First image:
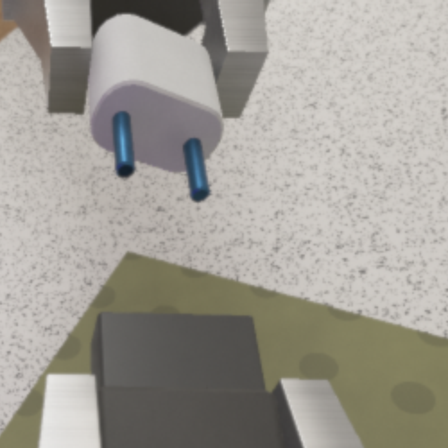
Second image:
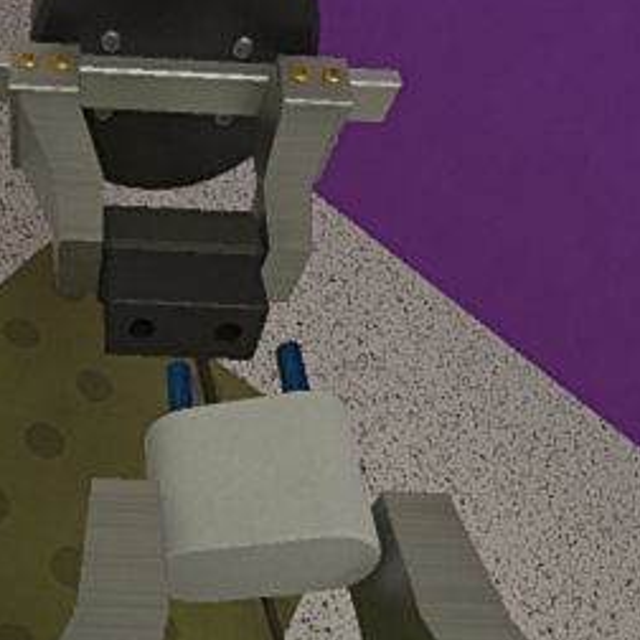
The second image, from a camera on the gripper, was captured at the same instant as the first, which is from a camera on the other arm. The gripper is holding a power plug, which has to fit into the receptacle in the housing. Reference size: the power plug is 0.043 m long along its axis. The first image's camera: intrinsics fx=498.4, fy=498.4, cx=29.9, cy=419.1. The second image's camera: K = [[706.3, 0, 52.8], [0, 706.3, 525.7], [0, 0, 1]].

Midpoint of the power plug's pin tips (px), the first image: (163, 184)
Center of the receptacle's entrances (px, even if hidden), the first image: (167, 331)
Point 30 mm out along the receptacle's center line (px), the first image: (156, 230)
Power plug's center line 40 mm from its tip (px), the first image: (149, 72)
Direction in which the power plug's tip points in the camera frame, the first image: [-0.02, 0.91, -0.42]
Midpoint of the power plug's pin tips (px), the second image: (231, 357)
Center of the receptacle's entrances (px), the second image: (184, 332)
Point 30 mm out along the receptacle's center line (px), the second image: (197, 434)
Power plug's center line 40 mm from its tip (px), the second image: (259, 552)
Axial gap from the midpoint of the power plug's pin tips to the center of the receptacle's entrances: 27.0 mm
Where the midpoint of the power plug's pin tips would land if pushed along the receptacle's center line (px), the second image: (215, 265)
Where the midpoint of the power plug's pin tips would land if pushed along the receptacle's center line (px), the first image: (175, 284)
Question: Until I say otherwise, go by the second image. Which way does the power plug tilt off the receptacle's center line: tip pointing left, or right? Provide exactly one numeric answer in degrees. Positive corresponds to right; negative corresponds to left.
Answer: 1
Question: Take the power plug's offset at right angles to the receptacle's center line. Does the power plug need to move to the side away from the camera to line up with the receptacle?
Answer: Yes
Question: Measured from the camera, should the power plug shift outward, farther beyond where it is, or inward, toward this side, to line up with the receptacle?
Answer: Outward
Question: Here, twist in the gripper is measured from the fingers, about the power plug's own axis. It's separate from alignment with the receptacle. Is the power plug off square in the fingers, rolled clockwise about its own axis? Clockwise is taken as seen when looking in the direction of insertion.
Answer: No
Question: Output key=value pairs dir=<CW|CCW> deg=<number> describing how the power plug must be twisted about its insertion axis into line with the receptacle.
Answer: dir=CW deg=18
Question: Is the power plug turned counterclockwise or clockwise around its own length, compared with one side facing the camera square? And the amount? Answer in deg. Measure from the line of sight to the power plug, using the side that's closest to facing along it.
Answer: Clockwise, 2°
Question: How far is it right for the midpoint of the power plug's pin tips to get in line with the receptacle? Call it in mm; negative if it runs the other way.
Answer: -8.2
